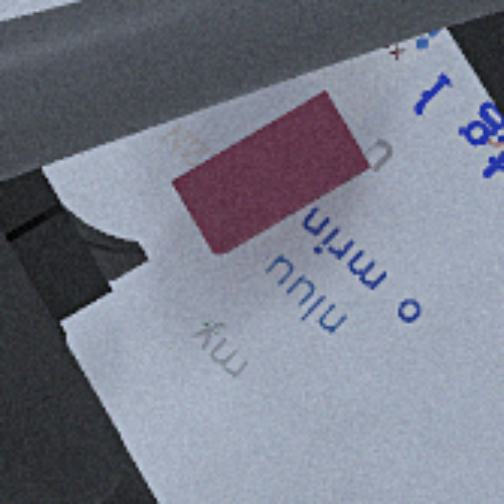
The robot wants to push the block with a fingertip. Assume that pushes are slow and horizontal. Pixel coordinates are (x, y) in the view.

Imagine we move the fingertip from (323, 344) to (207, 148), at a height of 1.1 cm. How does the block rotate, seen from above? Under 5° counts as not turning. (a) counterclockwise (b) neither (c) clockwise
c
